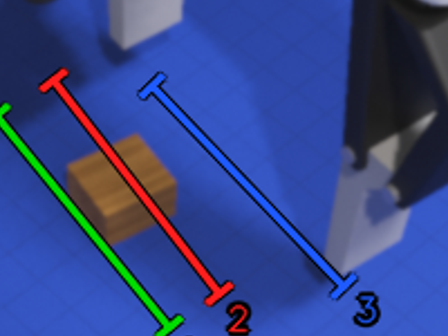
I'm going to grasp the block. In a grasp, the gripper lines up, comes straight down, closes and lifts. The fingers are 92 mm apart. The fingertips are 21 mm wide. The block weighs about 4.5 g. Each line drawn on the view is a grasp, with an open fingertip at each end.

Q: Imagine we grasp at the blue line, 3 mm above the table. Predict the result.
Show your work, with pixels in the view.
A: Open fingertips: [152, 86] and [343, 286]
Way in: clear.
Between the pads: nothing. They close 10 mm to the side of it.
Answer: The fingers miss it, and close on air.
